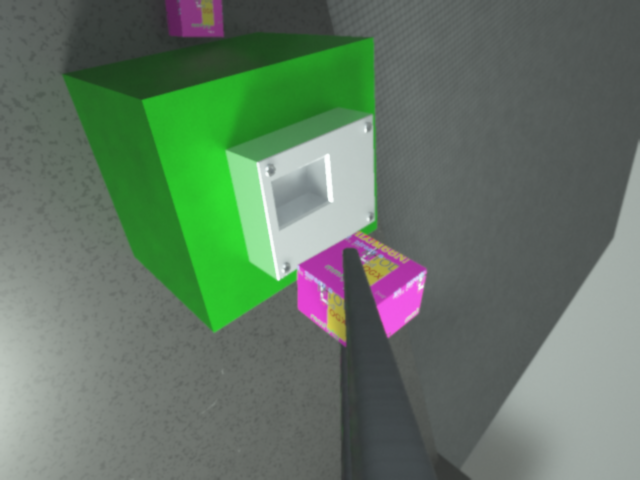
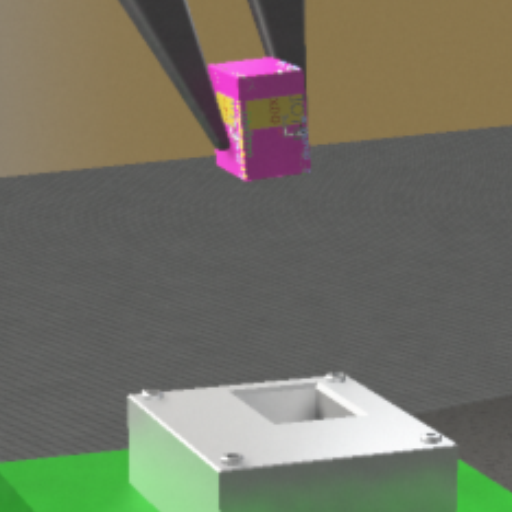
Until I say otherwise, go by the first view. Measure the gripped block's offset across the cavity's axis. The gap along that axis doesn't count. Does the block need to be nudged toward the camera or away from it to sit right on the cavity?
Away from it

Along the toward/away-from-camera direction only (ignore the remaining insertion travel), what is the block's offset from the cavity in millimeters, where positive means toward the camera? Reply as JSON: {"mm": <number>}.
{"mm": 32.6}

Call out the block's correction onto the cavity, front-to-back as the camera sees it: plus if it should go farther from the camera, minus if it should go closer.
+32.6 mm

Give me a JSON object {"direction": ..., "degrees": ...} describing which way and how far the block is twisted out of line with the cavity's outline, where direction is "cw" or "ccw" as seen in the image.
{"direction": "cw", "degrees": 3}

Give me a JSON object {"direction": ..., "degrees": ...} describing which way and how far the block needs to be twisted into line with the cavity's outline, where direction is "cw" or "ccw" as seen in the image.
{"direction": "ccw", "degrees": 3}

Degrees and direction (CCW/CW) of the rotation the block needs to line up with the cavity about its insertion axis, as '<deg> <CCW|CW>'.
3 CCW

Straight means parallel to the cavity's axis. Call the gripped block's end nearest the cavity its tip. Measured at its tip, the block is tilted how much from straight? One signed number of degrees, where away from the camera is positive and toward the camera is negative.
-4°

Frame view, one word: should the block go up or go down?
up

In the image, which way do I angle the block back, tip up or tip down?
Tip down
